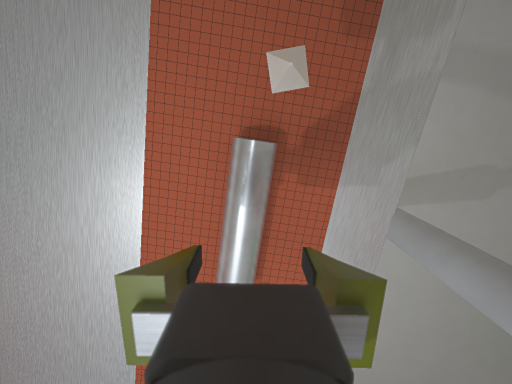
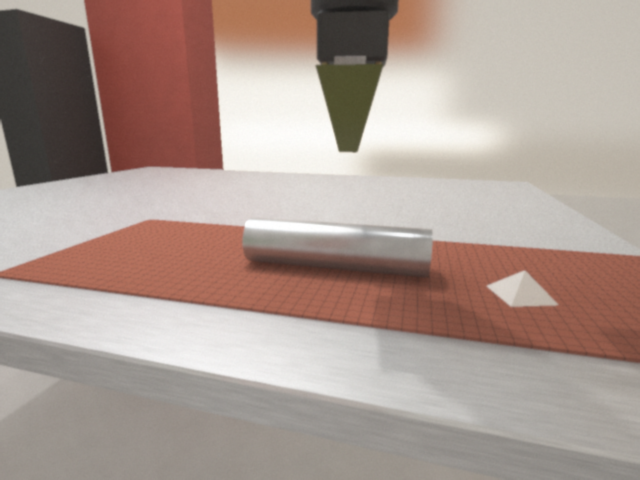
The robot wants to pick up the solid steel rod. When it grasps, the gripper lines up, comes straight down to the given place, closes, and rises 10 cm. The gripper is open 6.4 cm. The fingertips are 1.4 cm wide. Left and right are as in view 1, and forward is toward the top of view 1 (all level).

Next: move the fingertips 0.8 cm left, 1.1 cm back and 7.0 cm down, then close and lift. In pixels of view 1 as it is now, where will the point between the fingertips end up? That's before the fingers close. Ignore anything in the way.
(244, 228)

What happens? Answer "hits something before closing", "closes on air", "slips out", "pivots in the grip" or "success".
slips out

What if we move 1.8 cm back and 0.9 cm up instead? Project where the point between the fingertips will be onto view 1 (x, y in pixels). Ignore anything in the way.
(252, 288)

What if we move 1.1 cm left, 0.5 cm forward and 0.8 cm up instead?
(234, 255)

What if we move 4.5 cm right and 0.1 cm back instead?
(322, 256)
